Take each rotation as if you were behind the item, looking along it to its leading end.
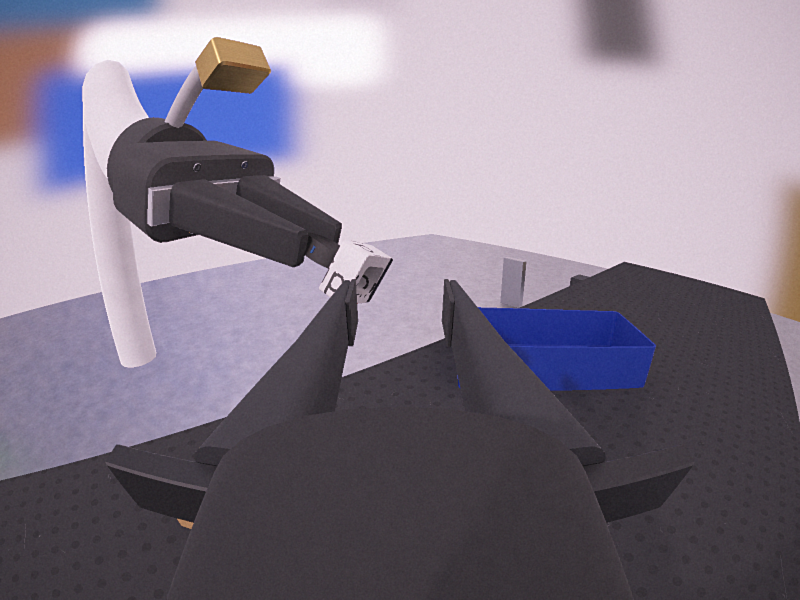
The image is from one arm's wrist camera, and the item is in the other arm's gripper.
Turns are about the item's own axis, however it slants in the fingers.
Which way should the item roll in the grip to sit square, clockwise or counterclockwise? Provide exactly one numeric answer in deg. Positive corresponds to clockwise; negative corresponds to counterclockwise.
17
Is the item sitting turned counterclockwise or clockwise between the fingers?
Counterclockwise
